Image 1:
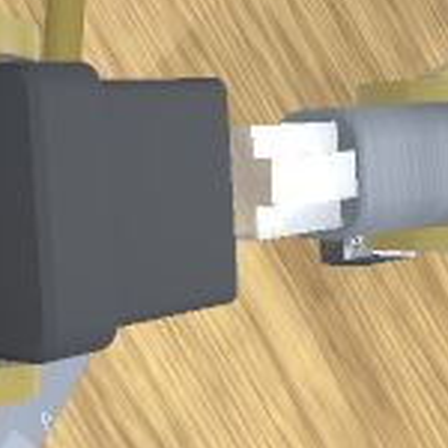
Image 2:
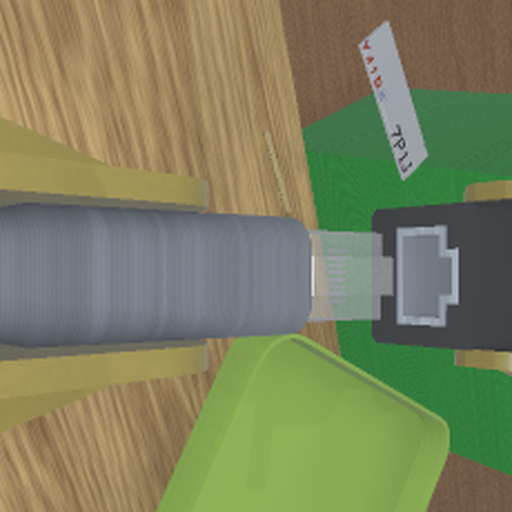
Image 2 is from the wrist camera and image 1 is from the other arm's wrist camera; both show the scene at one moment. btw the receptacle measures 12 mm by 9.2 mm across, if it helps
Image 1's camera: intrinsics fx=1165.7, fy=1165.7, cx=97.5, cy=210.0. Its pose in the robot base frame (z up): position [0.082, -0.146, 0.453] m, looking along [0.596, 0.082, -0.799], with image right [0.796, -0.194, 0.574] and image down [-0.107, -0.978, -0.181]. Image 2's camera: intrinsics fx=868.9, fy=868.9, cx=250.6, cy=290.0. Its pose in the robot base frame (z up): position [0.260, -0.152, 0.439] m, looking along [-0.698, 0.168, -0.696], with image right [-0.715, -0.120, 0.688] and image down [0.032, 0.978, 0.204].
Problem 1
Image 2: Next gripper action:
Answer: It's lined up and straight, so push it straight in.
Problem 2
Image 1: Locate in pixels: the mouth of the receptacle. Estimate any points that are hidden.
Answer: [152, 192]
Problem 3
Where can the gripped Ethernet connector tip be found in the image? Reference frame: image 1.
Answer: [229, 184]
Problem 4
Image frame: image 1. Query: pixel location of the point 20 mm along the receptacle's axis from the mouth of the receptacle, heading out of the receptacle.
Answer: [280, 178]
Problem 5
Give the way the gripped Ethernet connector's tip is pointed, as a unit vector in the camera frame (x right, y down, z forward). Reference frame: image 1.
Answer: [-0.72, 0.09, -0.68]
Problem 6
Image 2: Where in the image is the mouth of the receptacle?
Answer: [421, 276]
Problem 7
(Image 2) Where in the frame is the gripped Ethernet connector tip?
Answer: [365, 276]
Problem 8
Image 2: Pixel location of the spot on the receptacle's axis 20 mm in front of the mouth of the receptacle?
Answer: [320, 275]
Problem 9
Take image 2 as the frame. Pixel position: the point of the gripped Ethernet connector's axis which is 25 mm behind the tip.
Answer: [218, 275]
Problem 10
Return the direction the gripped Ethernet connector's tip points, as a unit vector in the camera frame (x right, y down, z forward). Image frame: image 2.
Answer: [0.79, -0.01, 0.61]
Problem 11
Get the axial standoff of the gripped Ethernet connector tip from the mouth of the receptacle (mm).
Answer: 11.5
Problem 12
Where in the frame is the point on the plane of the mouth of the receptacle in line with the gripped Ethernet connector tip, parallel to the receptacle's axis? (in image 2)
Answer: [420, 276]
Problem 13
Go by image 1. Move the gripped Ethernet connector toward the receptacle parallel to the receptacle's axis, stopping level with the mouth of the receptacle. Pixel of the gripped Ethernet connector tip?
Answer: [151, 192]
